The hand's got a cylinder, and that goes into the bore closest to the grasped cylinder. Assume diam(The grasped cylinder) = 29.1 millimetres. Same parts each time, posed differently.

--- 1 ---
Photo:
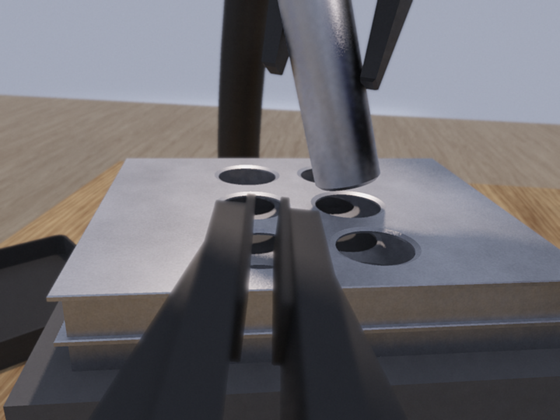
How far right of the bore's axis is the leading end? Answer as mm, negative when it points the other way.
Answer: -1
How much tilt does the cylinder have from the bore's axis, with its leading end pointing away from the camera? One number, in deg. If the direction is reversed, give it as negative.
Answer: -3

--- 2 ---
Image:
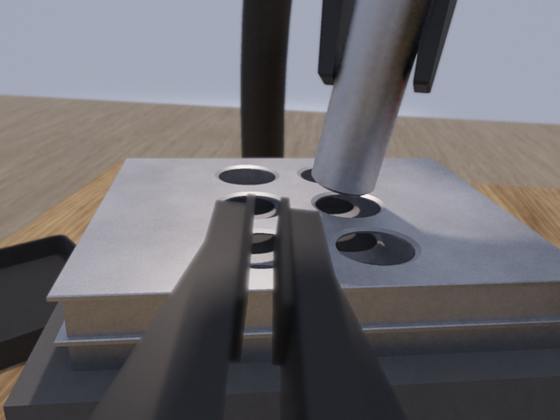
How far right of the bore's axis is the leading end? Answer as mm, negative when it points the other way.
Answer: -3
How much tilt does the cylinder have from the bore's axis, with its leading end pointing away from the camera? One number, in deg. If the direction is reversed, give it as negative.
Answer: 3

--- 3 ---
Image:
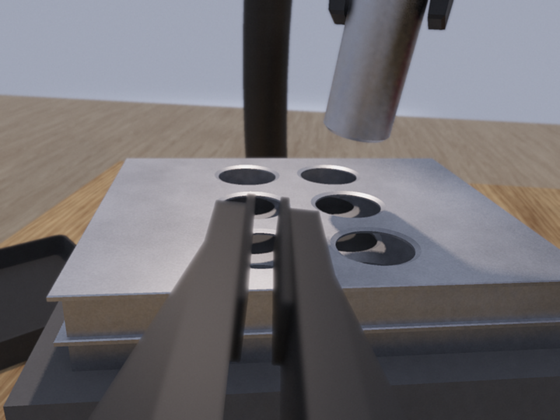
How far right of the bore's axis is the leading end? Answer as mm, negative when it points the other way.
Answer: 1
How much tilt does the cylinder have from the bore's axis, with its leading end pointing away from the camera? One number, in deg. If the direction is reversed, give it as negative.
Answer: 4

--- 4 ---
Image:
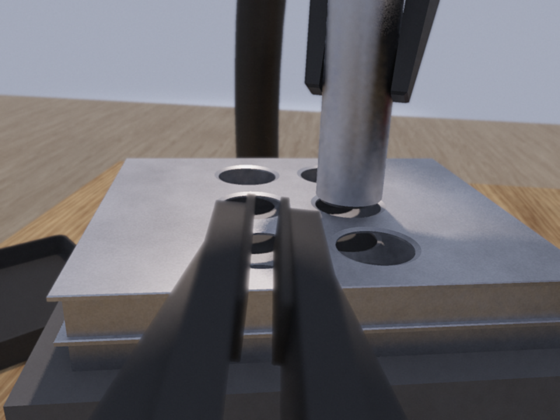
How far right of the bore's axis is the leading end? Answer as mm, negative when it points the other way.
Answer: 0
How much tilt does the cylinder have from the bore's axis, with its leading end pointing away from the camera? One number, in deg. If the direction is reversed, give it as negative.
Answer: 0

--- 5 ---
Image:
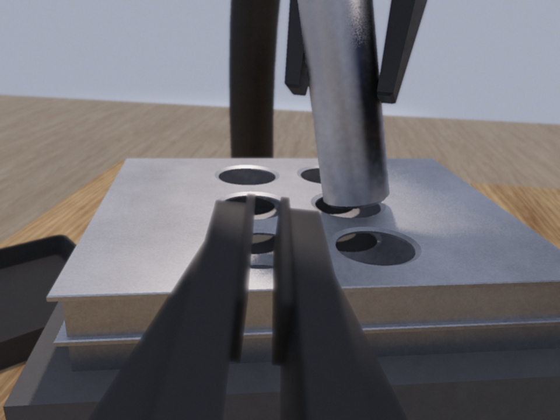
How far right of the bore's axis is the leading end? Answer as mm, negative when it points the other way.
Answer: 4
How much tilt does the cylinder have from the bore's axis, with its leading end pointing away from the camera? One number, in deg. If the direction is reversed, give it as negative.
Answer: -2

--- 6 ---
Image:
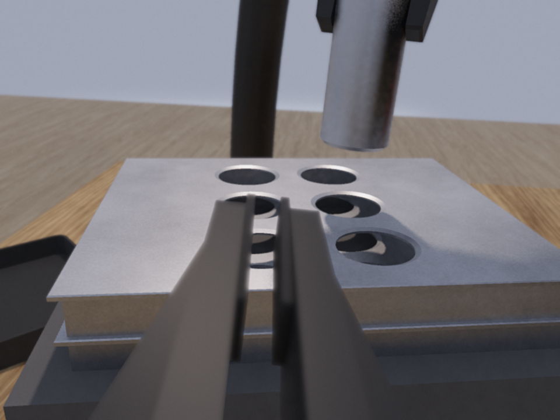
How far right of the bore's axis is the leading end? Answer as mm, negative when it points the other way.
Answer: 0
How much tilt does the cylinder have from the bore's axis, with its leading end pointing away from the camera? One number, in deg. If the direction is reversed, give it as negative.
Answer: -2

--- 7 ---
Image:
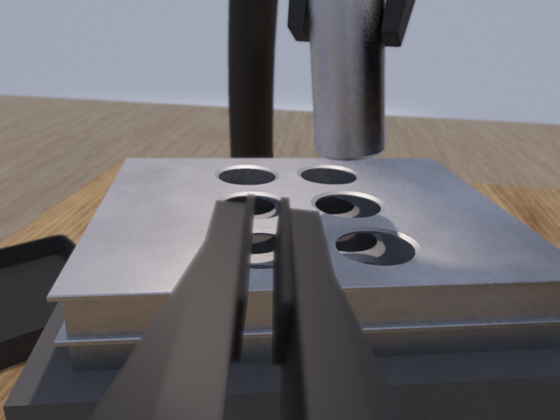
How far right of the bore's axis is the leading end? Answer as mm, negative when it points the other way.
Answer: -1

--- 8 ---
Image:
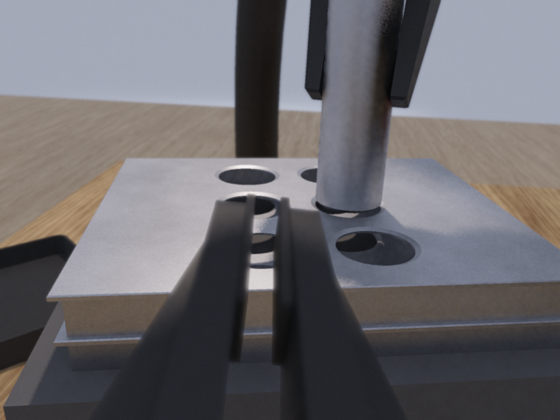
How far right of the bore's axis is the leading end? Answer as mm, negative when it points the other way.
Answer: 0
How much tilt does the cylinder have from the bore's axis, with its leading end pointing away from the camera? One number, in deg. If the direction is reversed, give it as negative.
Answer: -1
